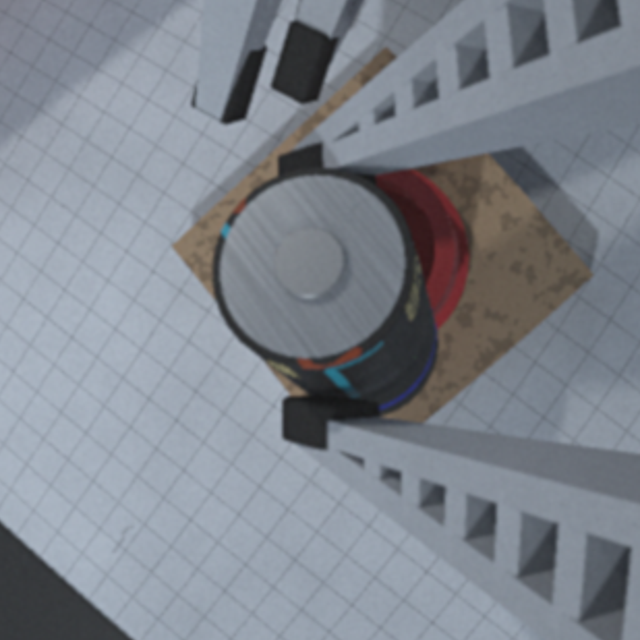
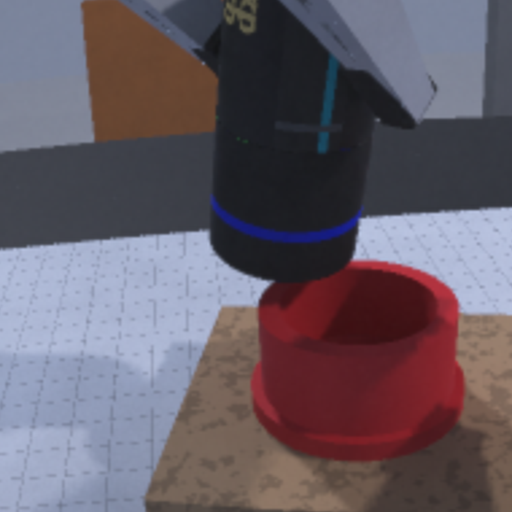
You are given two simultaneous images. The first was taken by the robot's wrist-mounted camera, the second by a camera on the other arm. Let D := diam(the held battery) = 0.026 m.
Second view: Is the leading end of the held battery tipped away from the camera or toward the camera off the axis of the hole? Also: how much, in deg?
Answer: 8.7° away

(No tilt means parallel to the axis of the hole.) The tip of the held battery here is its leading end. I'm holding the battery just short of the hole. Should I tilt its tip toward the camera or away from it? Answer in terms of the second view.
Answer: Toward the camera.

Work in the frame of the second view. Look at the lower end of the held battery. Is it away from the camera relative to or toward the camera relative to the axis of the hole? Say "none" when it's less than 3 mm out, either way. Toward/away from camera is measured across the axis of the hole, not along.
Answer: Away

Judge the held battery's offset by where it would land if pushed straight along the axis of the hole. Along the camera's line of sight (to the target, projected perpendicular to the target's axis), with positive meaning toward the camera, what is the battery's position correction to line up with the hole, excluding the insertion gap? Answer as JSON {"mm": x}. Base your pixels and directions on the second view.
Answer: {"mm": 11.3}

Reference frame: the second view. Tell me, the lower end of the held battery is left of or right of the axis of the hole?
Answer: Left

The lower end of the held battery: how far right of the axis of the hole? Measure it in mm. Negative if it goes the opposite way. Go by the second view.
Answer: -12.9

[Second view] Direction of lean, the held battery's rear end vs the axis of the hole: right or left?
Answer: Right

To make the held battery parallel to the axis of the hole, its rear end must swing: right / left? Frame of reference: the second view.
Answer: Left
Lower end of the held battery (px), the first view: (365, 344)
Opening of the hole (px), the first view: (361, 249)
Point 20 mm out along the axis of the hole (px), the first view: (342, 237)
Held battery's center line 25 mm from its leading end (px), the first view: (342, 311)
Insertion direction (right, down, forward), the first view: [0.44, 0.03, 0.90]
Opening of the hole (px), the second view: (358, 303)
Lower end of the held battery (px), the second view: (282, 241)
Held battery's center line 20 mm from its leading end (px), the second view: (293, 140)
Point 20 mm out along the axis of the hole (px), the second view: (358, 192)
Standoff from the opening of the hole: 6.7 mm
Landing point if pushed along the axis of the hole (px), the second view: (283, 275)
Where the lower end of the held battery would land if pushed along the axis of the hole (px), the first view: (370, 344)
